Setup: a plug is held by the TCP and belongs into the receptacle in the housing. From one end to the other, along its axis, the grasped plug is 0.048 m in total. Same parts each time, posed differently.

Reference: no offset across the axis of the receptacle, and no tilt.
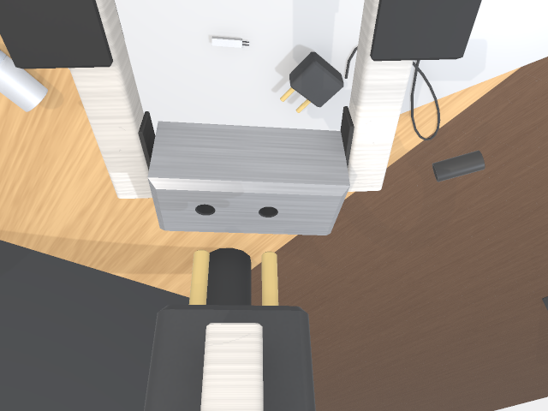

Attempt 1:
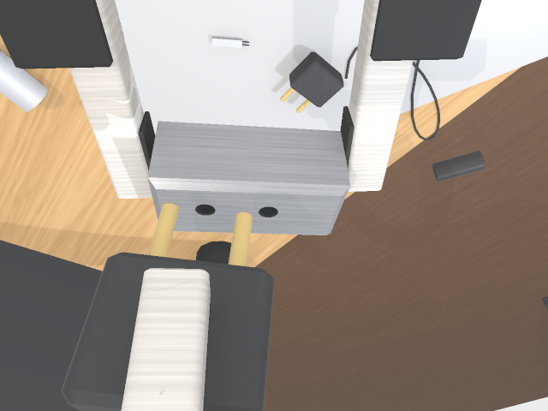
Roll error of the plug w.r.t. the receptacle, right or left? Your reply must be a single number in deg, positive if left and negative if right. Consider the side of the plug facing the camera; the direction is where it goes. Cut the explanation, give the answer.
0

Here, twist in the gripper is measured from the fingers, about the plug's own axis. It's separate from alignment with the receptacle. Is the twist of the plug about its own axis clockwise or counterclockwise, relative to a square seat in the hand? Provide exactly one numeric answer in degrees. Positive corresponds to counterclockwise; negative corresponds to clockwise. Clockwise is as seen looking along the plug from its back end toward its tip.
0
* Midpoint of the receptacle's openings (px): x=237, y=211

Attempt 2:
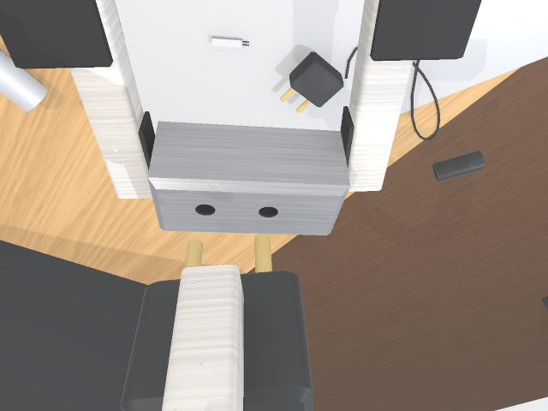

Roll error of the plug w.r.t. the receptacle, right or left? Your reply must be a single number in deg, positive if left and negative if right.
9

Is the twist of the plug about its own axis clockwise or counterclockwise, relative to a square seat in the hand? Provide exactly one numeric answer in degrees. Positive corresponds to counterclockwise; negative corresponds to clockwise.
1
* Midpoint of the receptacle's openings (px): x=237, y=211

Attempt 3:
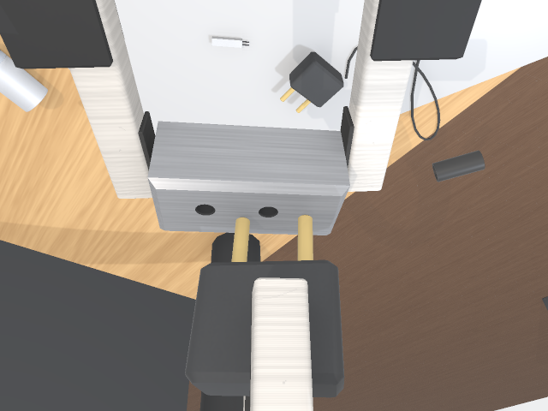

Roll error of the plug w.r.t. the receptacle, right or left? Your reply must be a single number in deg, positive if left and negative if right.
13

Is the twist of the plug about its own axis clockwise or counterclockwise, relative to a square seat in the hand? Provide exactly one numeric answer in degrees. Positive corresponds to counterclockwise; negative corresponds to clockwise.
13
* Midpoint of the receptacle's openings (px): x=237, y=211

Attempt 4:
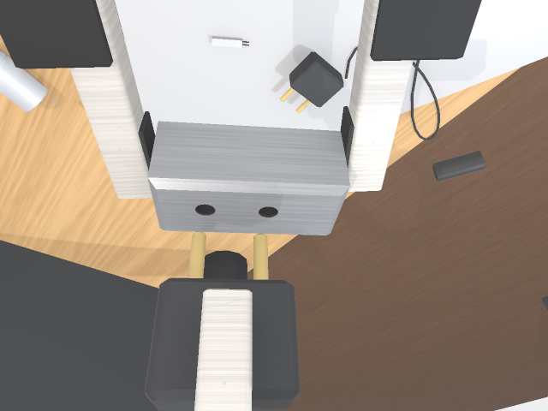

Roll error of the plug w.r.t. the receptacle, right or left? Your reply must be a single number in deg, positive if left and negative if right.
0

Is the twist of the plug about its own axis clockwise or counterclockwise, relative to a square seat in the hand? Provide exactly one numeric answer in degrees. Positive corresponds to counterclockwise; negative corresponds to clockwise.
0
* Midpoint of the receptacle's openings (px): x=237, y=211
